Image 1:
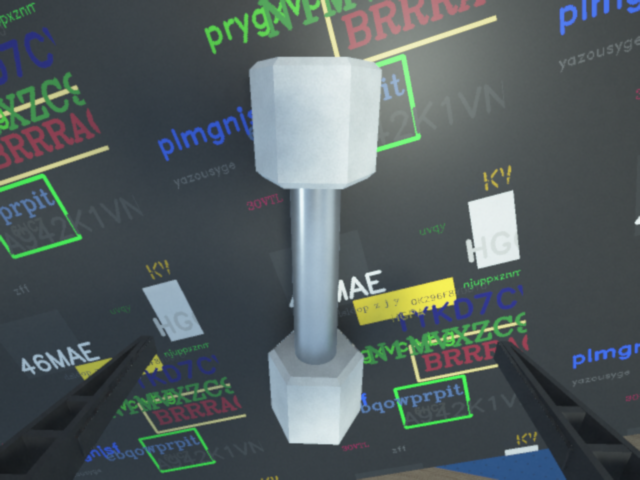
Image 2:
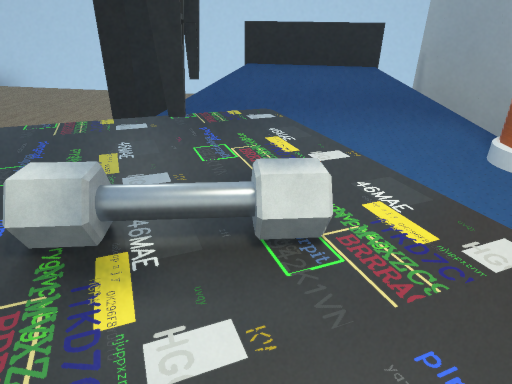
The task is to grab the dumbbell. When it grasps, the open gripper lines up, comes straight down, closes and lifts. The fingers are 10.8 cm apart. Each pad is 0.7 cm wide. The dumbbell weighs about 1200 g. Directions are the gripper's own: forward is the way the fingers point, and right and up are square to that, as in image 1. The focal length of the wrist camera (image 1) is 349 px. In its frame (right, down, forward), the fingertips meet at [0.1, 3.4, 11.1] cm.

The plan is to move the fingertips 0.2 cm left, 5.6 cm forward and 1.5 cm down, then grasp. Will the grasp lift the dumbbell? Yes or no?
No

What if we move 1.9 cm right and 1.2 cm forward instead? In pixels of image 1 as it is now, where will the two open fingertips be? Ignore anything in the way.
[224, 323] and [537, 327]
